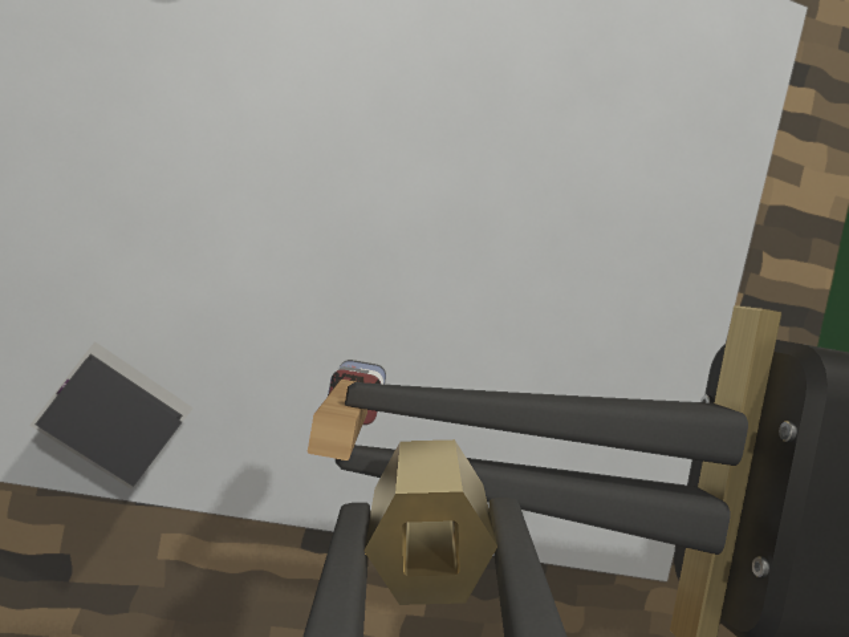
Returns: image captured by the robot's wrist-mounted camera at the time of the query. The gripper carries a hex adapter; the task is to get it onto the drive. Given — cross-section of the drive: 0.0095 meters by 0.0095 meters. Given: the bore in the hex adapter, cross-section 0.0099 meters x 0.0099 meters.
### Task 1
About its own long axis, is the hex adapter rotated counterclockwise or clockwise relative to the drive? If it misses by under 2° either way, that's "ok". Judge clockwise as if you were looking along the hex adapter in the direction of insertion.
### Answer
Counterclockwise
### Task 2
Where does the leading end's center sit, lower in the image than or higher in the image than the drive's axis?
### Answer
Lower
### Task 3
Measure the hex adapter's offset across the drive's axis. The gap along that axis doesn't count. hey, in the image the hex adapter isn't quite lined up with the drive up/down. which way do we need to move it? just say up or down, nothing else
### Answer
up
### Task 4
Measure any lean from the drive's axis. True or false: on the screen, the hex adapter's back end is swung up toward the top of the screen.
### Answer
False
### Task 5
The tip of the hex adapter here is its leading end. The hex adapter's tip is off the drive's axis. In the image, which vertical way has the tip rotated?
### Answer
Up
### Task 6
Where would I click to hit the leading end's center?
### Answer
[428, 485]
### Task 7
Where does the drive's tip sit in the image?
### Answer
[331, 436]
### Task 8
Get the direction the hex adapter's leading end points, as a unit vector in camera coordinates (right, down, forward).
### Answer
[0.00, -0.12, 0.99]
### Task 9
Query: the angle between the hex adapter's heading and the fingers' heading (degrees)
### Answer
17°
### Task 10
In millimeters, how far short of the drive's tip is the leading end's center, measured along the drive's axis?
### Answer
Hard to tell when looking along the axis: about 0 to 20 mm. A look from the side would settle it.
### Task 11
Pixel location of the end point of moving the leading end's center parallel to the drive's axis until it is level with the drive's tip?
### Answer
[428, 480]
